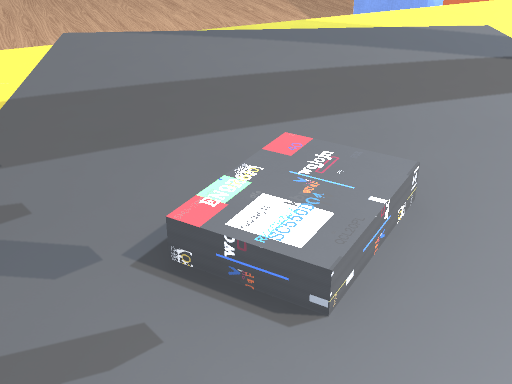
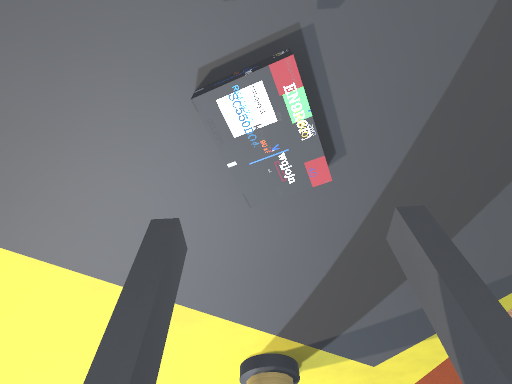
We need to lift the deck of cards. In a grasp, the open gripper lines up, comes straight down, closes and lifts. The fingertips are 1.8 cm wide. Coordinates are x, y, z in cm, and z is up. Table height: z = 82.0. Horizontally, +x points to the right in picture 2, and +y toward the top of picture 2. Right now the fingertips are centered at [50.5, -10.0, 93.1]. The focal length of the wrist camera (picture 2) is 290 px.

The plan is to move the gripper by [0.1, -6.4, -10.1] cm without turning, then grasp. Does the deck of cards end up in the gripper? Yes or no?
No

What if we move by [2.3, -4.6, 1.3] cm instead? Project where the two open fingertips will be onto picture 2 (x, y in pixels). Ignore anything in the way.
[241, 319] and [422, 311]

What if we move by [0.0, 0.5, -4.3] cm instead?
[197, 170] and [360, 161]

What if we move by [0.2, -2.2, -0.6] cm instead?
[197, 257] and [377, 248]

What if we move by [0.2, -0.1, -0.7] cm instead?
[191, 223] and [388, 214]

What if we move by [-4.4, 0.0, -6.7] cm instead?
[131, 156] and [273, 148]

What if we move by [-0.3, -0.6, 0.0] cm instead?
[179, 243] and [379, 233]

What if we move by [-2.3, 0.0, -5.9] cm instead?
[163, 162] and [311, 154]

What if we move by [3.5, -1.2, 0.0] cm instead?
[265, 251] and [460, 242]
